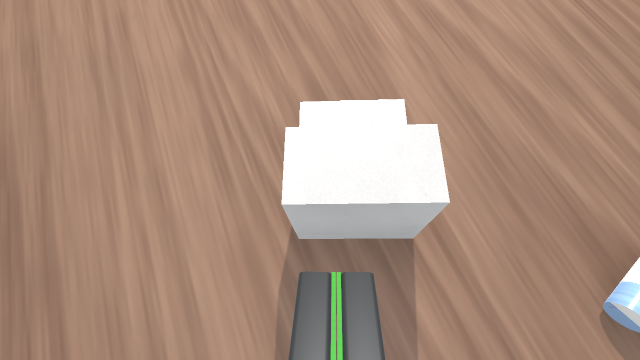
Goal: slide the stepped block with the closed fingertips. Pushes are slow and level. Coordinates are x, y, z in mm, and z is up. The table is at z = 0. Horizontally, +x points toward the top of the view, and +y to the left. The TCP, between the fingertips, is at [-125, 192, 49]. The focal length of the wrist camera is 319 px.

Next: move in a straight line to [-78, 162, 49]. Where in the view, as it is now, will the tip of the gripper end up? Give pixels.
[413, 156]

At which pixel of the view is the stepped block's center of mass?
[356, 175]

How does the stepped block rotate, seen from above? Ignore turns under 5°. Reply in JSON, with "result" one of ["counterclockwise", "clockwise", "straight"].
{"result": "counterclockwise"}
